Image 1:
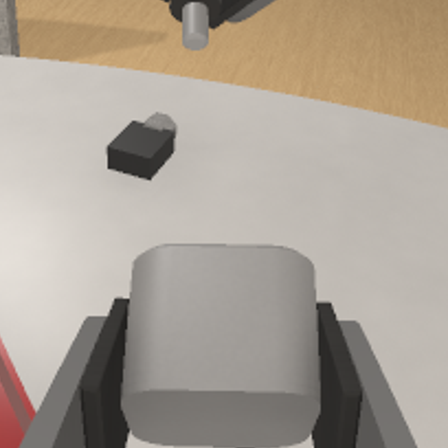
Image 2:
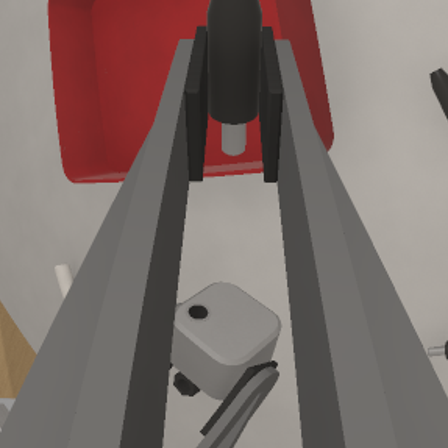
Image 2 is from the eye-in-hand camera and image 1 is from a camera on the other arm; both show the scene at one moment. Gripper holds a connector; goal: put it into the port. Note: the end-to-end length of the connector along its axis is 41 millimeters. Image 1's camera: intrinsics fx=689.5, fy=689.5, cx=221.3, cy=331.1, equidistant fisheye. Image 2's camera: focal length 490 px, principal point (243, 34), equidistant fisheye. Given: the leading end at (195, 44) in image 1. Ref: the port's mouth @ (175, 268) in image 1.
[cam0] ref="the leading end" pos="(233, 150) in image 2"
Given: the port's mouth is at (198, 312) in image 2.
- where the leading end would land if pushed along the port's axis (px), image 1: (180, 282)
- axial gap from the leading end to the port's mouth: 5.72 cm
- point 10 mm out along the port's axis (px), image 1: (178, 215)
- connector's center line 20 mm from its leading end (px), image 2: (234, 74)
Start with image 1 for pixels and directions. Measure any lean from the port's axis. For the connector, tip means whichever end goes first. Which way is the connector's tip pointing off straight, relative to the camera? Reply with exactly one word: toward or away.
away
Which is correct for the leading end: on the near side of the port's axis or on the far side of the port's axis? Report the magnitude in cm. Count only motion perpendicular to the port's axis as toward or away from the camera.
0.42 cm to the far side
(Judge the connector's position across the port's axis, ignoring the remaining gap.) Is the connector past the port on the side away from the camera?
Yes
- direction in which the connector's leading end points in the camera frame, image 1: [0.02, 0.95, -0.31]
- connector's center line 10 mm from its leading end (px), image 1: (195, 11)
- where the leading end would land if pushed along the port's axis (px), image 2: (209, 306)
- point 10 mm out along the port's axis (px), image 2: (200, 291)
